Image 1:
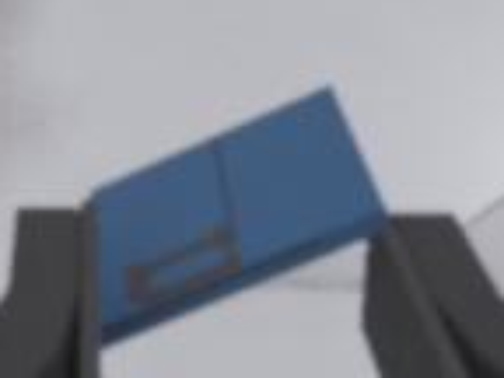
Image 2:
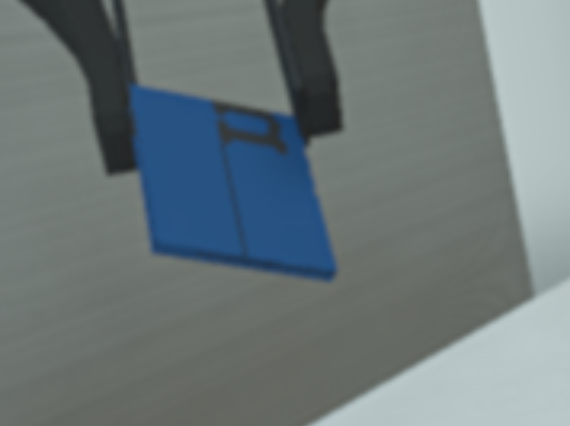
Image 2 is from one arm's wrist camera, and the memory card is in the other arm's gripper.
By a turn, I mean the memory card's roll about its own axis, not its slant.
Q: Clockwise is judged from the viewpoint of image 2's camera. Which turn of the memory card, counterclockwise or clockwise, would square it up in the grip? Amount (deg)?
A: Counterclockwise, 26°
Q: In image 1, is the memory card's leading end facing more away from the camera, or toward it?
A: Away
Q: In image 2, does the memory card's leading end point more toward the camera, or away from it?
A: Toward
